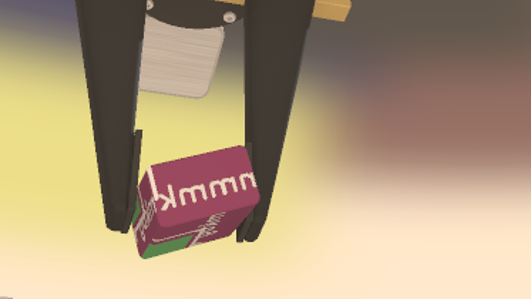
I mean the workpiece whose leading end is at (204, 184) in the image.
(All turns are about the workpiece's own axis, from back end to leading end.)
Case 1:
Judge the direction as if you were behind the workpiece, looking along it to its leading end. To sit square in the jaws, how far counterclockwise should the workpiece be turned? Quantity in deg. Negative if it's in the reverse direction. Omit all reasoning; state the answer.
20
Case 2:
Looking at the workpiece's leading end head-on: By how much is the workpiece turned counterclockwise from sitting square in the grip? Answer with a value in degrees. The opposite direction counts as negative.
20
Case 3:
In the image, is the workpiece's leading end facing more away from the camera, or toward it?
Toward
